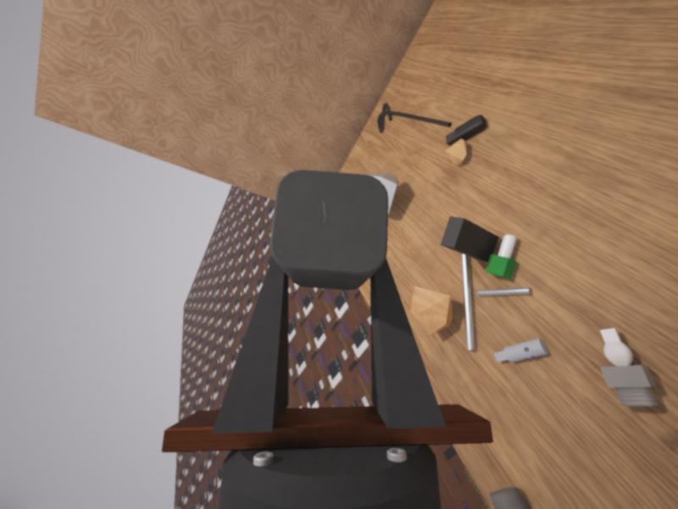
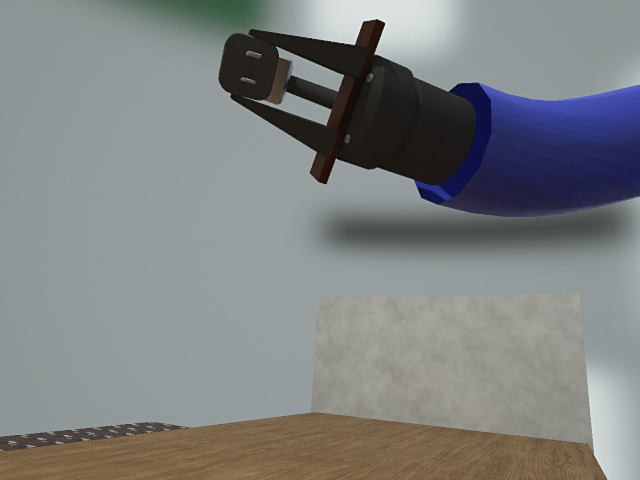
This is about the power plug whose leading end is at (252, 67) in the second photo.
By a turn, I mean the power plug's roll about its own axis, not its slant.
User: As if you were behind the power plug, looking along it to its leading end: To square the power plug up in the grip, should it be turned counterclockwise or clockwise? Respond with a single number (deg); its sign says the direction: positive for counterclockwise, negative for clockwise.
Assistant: 4
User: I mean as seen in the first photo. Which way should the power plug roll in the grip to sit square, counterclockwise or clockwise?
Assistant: Counterclockwise
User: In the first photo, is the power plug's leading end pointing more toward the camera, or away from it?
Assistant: Away
